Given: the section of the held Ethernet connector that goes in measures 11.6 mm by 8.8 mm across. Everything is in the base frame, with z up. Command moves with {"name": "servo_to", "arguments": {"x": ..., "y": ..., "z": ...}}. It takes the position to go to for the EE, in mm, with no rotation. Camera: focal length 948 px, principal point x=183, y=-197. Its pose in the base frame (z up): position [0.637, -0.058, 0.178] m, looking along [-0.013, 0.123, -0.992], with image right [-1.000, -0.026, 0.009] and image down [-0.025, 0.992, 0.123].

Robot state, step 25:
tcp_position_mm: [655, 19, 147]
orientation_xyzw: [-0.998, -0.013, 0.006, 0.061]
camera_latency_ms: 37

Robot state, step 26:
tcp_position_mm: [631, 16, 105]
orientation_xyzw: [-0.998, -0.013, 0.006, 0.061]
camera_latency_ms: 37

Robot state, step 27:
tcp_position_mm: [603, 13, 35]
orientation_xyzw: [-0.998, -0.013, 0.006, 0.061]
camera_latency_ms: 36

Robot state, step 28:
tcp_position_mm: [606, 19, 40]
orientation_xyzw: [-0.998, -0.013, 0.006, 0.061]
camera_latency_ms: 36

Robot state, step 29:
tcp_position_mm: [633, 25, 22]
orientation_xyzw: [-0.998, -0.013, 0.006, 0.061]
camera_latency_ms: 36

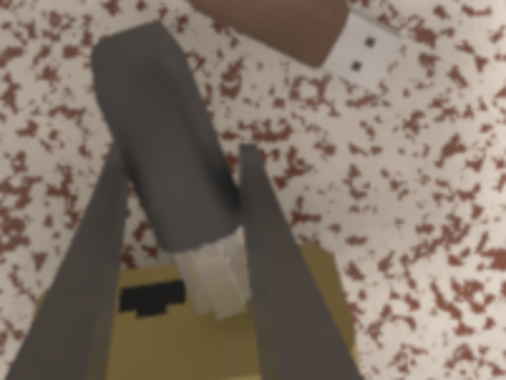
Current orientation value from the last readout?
[-0.998, -0.013, 0.006, 0.061]
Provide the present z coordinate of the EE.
22
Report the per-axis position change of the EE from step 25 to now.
[-22, 6, -125]
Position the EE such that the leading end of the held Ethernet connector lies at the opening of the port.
{"name": "servo_to", "arguments": {"x": 646, "y": 30, "z": 16}}
